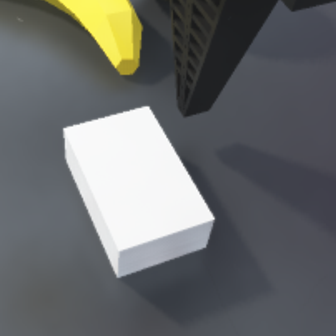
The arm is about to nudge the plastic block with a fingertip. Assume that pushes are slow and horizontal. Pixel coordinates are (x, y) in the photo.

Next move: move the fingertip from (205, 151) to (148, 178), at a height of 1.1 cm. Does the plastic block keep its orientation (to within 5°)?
Yes
